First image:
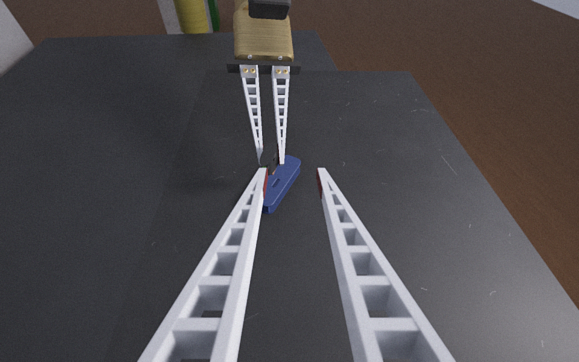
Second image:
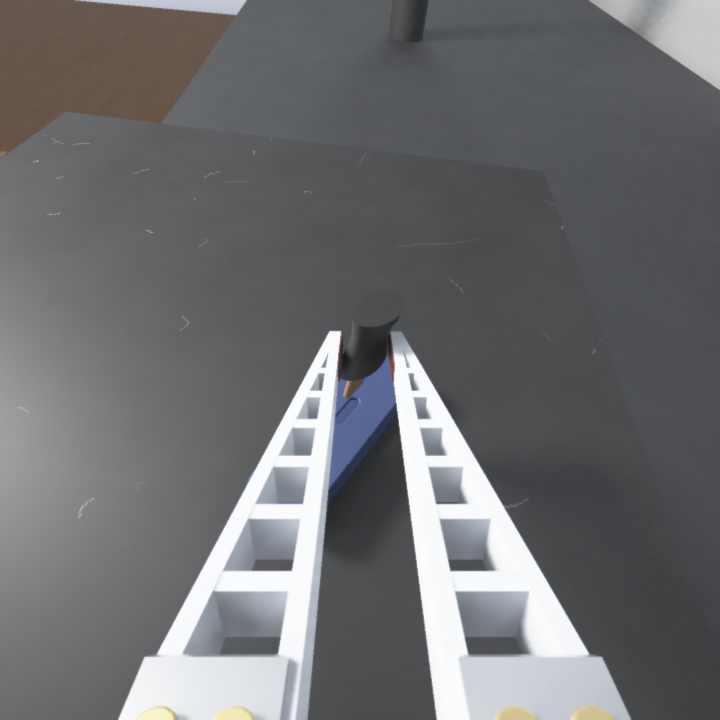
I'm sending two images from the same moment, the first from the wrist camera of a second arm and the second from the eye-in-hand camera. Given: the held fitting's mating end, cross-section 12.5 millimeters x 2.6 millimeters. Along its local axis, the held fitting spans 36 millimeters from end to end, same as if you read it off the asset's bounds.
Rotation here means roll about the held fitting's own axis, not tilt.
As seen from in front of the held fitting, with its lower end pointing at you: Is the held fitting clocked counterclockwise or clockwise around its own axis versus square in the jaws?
counterclockwise

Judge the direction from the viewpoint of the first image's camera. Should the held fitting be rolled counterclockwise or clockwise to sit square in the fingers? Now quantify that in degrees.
counterclockwise, 29.1°

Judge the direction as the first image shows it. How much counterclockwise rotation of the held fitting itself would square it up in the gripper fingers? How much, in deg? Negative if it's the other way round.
29.1
